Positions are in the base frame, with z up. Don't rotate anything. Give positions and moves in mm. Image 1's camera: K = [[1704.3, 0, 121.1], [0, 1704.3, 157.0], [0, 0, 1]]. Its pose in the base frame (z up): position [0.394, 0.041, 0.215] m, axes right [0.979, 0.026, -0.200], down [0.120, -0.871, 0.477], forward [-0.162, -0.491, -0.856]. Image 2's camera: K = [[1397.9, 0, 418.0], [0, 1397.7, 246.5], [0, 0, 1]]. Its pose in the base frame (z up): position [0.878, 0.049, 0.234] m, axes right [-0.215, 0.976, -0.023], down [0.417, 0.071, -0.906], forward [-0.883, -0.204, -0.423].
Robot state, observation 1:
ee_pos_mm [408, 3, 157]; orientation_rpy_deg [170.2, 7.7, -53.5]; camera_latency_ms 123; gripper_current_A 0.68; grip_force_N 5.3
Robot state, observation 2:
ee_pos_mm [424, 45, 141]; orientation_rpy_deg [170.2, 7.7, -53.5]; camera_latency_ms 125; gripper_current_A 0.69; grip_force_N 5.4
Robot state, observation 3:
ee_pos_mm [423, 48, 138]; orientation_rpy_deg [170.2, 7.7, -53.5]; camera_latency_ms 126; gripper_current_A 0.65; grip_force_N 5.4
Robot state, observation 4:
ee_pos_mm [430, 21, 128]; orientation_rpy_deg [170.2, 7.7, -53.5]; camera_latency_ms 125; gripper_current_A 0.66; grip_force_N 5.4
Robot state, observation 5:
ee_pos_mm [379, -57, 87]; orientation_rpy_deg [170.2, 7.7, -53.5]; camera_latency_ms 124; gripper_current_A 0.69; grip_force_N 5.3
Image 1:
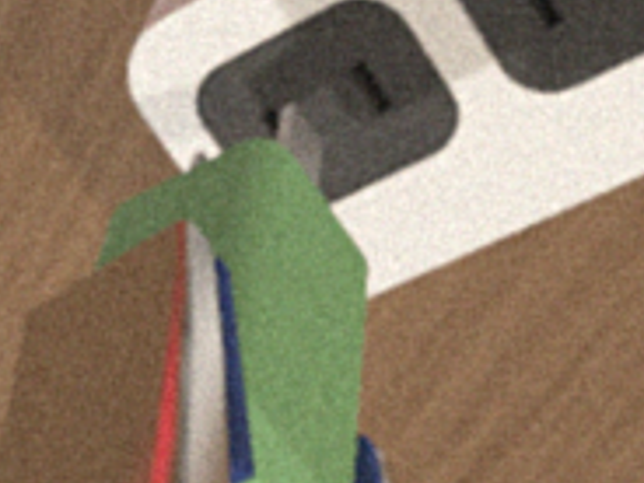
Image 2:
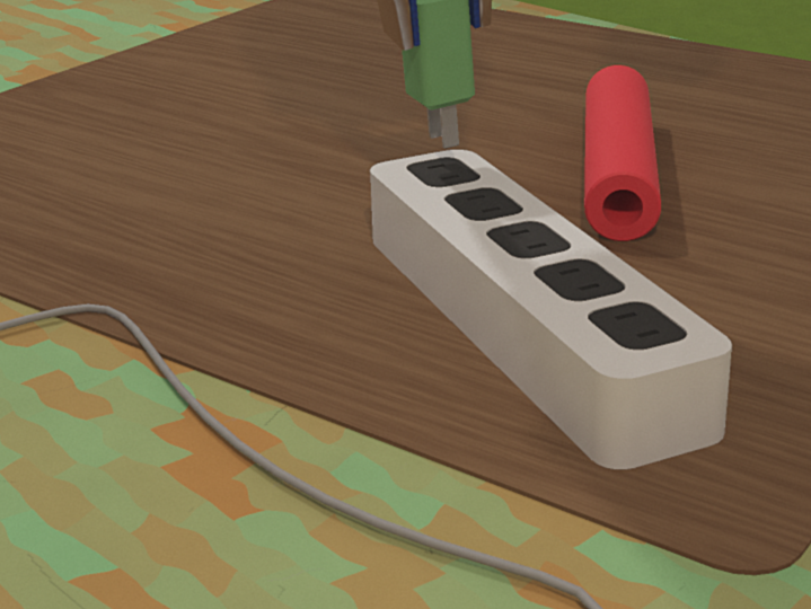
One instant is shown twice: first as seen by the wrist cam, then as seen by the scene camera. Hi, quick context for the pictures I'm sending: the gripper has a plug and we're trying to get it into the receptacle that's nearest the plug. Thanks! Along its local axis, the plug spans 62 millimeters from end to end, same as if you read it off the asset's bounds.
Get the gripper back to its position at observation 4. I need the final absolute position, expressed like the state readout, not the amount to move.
[430, 21, 128]
